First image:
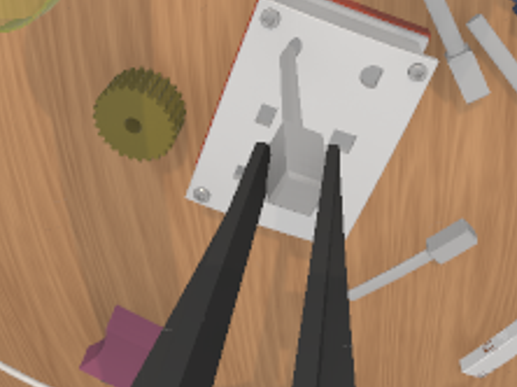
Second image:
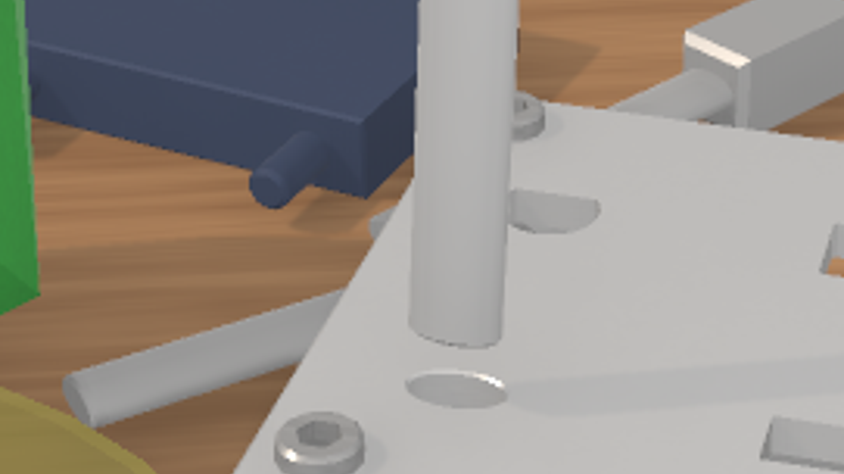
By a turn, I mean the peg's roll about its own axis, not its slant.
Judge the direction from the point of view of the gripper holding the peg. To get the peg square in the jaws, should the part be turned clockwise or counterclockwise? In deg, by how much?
Counterclockwise, 30°
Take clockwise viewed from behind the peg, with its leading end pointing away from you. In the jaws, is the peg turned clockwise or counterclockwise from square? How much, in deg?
Clockwise, 30°
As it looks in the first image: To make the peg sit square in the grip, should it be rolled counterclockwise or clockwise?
Counterclockwise
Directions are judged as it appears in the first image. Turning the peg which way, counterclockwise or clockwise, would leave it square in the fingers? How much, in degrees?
Counterclockwise, 30°
